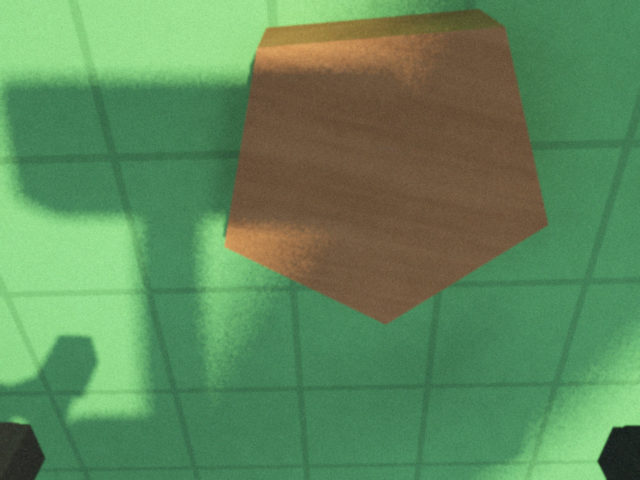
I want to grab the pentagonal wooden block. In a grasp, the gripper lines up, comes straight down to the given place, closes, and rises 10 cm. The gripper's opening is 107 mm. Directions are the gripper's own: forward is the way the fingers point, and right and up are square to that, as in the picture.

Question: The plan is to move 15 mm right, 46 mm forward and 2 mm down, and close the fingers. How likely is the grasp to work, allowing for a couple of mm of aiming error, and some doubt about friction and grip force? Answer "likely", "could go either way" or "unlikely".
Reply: unlikely

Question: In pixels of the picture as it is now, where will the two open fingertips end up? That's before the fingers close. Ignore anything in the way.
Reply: (176, 297) and (579, 298)

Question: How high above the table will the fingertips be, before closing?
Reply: 8 mm

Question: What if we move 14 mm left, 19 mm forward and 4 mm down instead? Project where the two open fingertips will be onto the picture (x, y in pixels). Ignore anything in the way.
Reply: (21, 377) and (497, 379)

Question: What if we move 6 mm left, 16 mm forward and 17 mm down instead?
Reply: (65, 427) and (525, 430)
